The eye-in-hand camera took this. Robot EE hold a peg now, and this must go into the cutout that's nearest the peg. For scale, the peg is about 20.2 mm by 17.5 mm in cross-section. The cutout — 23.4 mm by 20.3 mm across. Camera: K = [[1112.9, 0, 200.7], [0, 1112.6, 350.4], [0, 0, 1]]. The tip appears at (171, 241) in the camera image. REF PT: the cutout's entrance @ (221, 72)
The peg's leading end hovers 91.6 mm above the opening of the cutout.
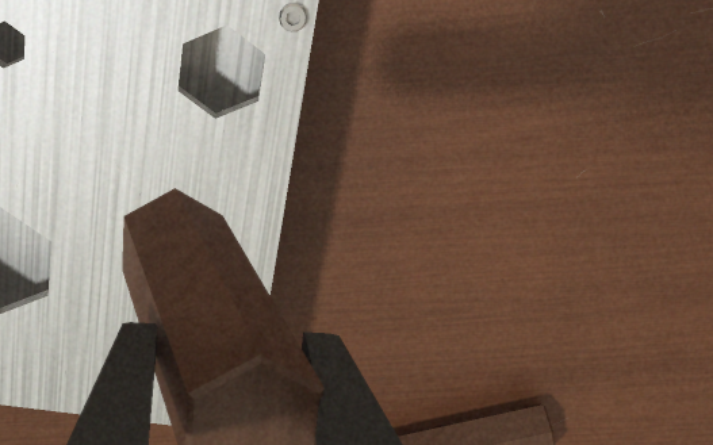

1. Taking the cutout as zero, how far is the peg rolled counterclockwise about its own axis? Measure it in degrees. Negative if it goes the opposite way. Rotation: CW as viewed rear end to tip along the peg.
+3
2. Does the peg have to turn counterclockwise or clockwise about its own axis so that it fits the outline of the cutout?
clockwise
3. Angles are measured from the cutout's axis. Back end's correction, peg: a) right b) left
b
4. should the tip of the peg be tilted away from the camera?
no
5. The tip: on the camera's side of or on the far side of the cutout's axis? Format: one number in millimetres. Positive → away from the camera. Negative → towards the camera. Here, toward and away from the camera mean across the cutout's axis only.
+6
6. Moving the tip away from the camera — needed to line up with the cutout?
no
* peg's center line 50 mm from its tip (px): (230, 373)
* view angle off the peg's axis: 23°
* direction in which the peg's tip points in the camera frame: [-0.18, -0.45, 0.87]
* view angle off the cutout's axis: 15°
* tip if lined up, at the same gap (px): (207, 213)
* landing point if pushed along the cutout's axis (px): (195, 93)
